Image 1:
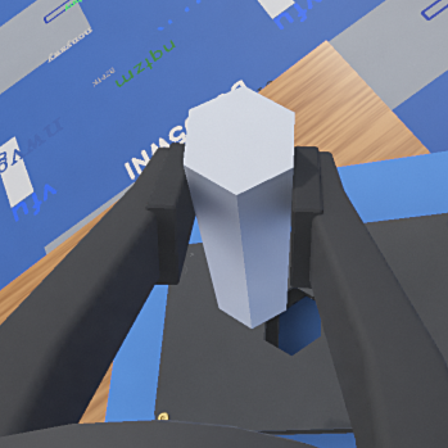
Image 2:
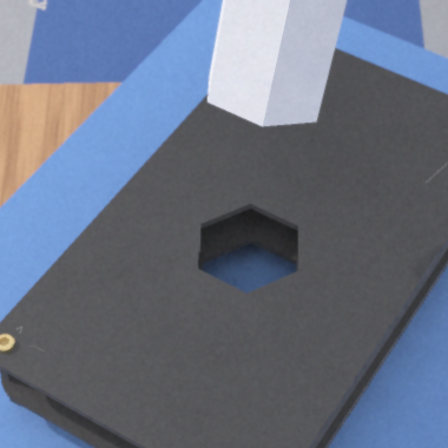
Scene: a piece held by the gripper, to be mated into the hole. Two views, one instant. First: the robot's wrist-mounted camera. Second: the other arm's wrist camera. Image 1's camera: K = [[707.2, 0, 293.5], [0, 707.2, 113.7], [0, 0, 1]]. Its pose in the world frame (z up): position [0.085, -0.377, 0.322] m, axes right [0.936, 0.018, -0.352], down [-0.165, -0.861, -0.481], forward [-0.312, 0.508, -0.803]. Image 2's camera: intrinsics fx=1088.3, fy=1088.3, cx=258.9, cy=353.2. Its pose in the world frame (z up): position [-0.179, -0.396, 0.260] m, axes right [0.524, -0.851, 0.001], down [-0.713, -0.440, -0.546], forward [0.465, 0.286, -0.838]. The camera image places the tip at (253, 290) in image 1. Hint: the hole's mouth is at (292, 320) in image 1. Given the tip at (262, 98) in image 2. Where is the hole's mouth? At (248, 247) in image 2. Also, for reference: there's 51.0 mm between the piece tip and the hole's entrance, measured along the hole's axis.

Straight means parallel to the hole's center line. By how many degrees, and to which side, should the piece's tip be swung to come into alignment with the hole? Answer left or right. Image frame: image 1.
22 degrees, right

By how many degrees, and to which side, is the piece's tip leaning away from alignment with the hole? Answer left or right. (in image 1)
22 degrees, left

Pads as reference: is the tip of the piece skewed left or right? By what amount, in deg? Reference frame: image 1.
0°

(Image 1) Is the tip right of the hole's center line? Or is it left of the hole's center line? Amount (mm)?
Right, 3.8 mm

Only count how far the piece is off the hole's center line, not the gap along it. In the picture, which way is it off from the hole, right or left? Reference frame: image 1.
right

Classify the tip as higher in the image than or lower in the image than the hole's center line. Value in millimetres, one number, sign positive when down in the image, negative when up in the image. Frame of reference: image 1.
1.7
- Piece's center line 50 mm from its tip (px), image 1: (249, 242)
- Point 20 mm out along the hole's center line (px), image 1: (275, 308)
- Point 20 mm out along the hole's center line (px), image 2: (248, 196)
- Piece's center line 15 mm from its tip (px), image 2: (275, 35)
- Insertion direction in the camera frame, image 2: [0.00, 0.55, 0.84]
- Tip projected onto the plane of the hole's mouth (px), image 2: (261, 240)
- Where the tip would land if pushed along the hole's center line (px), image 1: (300, 323)

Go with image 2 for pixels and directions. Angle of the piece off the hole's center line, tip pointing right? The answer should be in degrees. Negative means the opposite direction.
-11
